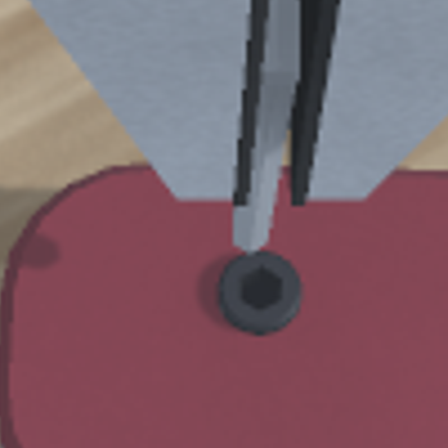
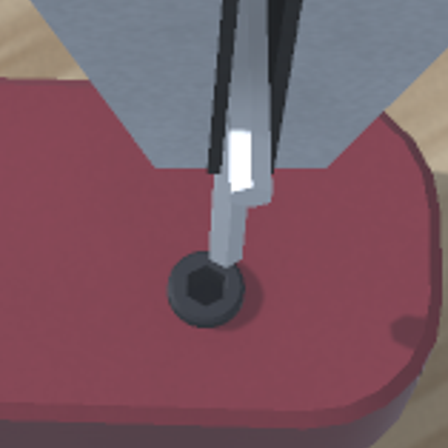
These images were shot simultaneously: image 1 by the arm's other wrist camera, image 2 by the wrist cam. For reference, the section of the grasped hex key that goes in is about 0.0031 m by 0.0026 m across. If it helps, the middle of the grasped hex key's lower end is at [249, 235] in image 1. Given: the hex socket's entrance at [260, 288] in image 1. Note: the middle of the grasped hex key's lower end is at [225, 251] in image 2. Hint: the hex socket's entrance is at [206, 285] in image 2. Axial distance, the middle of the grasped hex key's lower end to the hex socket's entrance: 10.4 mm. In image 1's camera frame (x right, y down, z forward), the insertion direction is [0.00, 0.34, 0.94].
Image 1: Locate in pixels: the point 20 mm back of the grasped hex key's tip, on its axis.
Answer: [262, 151]

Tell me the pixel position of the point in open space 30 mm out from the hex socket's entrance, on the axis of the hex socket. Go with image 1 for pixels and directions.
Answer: [279, 140]

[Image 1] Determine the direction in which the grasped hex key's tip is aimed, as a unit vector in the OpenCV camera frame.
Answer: [0.00, 0.27, 0.96]

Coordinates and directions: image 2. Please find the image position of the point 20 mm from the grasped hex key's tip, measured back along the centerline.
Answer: [235, 141]

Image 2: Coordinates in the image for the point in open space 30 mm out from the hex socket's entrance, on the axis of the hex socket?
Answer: [219, 156]

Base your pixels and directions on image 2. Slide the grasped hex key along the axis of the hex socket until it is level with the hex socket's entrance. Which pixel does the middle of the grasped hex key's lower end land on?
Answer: [220, 291]

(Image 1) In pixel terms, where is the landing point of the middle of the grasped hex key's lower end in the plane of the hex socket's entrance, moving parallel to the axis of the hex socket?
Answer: [244, 281]

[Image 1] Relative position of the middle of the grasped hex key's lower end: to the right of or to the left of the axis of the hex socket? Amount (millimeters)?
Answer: left, 1.3 mm

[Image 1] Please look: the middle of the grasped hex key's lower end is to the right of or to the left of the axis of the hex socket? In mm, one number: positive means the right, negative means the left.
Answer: -1.3

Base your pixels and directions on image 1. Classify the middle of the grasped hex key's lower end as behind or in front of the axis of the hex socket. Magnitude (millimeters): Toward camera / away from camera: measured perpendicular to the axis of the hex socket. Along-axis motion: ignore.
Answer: behind, 0.4 mm

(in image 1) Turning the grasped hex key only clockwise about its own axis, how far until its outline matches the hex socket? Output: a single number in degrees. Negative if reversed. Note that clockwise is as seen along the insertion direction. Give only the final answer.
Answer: 2

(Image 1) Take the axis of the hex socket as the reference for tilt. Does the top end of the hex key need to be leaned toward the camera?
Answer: No

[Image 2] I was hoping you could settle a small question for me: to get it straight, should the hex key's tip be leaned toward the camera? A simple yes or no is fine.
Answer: No

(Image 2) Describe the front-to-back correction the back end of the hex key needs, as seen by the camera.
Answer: Leaning toward the camera
